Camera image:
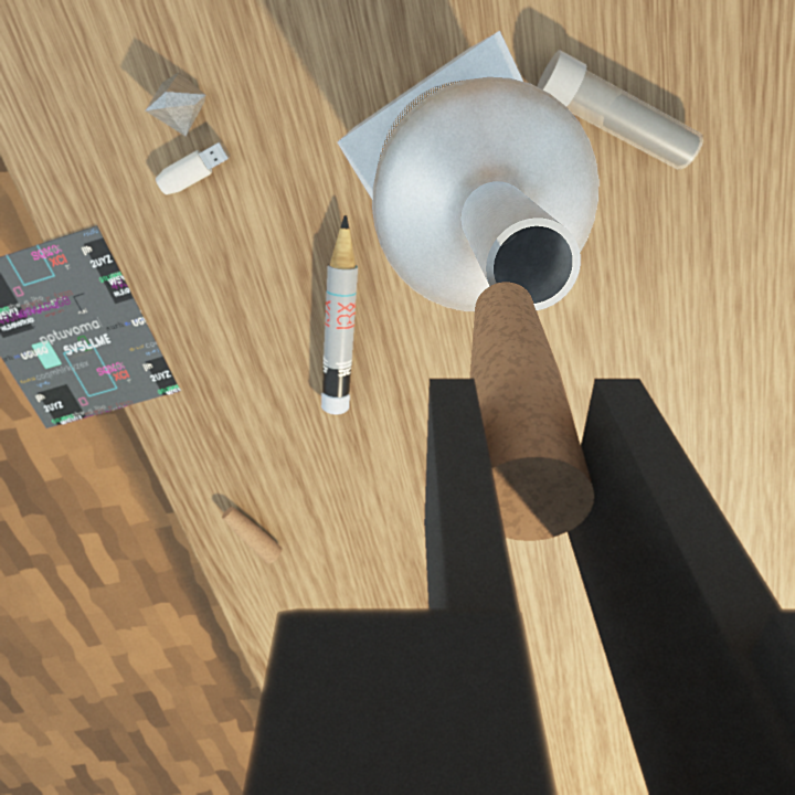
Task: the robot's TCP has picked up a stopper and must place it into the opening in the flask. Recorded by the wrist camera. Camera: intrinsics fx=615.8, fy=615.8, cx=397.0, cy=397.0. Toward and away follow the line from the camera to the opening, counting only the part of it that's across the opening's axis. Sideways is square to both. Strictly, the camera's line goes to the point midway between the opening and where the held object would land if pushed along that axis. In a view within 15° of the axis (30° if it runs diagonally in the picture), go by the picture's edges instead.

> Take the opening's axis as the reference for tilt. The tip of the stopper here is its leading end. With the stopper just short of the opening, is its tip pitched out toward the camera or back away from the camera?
Out toward the camera
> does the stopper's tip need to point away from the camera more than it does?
yes
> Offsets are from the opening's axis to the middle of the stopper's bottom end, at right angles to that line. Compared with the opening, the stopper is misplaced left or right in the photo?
Left
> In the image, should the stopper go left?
No
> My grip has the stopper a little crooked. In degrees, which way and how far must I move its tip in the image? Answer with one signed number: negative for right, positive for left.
9.4°
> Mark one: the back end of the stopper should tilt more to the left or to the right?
right
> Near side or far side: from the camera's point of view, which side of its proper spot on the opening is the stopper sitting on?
Far side
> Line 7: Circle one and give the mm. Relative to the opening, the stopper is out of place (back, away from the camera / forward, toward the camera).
Back, away from the camera, 2 mm
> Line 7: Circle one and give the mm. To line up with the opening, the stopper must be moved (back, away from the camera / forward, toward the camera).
Forward, toward the camera, 2 mm
